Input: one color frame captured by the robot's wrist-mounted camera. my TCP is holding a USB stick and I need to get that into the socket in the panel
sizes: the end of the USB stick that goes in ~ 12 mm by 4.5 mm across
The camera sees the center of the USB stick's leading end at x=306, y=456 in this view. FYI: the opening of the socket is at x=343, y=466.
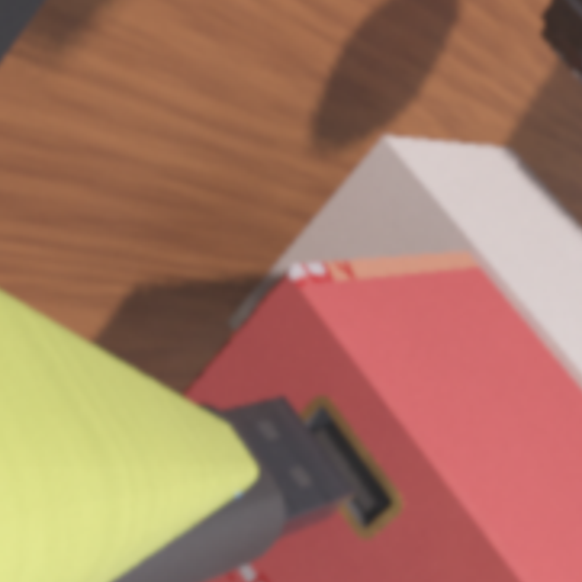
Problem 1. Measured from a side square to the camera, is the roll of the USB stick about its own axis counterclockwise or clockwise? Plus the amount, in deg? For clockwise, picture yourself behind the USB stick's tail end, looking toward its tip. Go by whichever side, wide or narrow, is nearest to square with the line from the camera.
counterclockwise, 22 deg

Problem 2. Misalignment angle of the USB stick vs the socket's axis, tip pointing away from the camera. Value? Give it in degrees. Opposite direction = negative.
0

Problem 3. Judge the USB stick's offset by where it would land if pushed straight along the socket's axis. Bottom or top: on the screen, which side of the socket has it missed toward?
top

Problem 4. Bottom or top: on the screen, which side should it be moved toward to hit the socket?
bottom

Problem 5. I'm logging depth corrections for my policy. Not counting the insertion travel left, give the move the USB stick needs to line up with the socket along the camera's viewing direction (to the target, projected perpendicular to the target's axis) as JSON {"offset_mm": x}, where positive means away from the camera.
{"offset_mm": 1}

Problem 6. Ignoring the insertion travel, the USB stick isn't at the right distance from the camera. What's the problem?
It's too close to the camera.

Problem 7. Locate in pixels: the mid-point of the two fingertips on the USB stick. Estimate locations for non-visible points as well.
x=178, y=512

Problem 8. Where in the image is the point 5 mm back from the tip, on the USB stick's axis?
x=275, y=466

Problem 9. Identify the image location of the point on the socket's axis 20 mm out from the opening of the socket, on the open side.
x=213, y=512

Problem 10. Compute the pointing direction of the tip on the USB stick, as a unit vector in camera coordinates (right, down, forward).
[0.58, -0.09, 0.81]

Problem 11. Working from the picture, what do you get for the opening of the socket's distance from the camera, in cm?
11.0 cm

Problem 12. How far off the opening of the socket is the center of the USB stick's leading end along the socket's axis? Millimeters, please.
6 mm

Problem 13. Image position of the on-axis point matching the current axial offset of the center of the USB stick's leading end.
x=307, y=479

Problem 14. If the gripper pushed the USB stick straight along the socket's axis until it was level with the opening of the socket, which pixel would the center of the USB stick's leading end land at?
x=343, y=444
